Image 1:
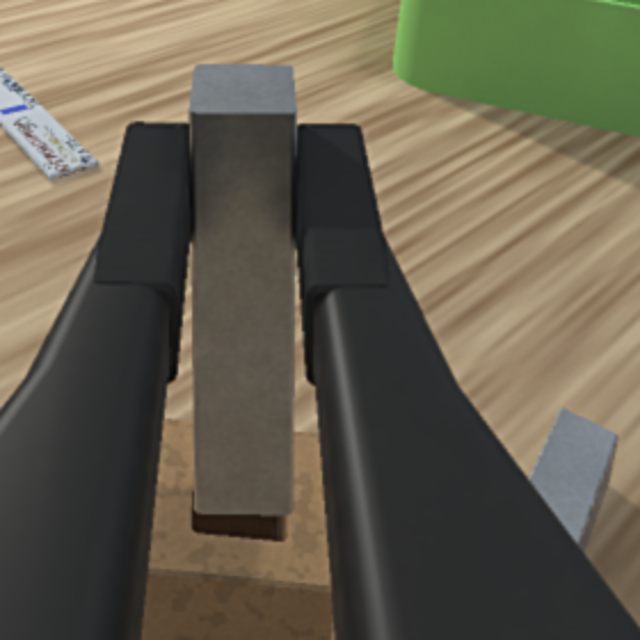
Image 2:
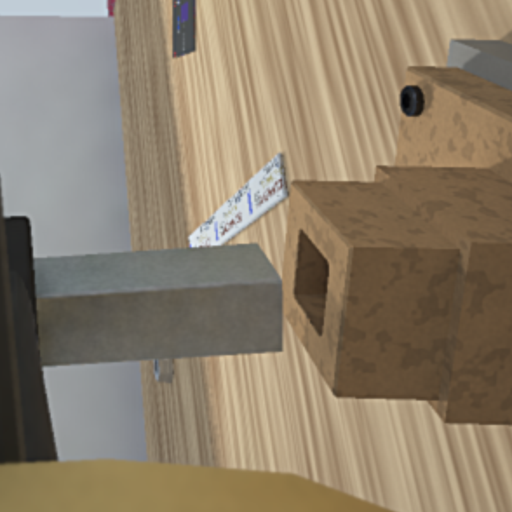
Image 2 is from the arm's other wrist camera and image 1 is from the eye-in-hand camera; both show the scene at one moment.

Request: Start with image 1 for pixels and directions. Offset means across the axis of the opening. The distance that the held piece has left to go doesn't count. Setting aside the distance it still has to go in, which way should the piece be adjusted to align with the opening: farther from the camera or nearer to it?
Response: Farther
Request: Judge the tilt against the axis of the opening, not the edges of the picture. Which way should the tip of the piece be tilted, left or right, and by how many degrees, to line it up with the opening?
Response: Left, 6 degrees
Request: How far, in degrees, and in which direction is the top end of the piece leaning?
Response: 6° to the left
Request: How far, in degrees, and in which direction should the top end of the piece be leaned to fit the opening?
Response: 6° to the right
